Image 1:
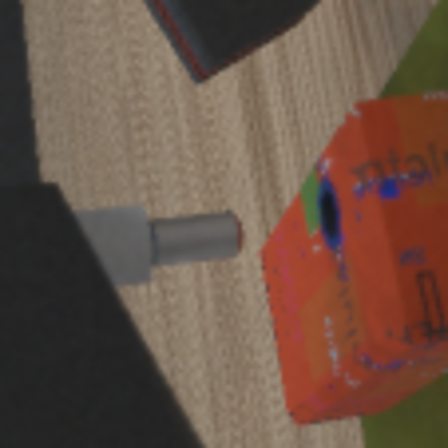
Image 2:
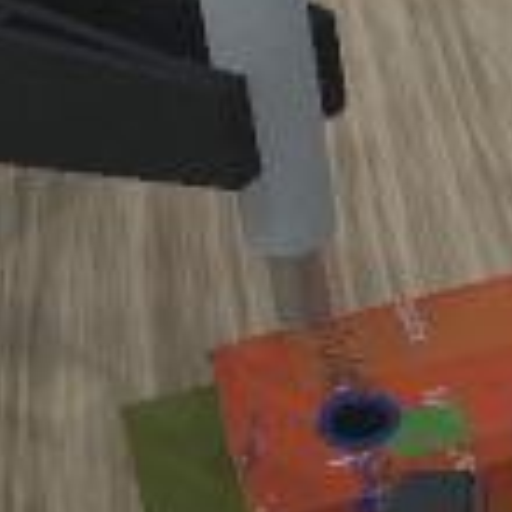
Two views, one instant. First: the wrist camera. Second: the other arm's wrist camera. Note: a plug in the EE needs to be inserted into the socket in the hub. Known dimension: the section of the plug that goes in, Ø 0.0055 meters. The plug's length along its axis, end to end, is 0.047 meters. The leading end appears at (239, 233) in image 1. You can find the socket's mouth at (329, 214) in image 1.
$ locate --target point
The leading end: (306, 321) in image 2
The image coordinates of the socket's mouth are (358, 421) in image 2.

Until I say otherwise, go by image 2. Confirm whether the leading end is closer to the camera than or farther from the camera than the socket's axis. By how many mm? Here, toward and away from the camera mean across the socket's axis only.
2 mm farther
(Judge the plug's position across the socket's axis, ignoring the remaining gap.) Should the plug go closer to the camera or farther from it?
Closer
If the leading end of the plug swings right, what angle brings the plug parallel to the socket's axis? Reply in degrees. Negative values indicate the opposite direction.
0
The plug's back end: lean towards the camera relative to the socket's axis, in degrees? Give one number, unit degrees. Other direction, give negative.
0
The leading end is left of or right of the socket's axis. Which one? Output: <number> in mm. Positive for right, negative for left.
-4
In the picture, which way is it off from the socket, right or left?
left
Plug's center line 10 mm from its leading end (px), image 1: (154, 243)
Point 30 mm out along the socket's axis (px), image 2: (319, 171)
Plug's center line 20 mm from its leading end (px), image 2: (277, 148)
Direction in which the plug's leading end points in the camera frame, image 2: [0.07, 0.76, 0.64]
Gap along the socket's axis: 12 mm
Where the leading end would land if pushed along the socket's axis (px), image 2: (322, 417)
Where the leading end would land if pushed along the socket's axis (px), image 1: (339, 220)
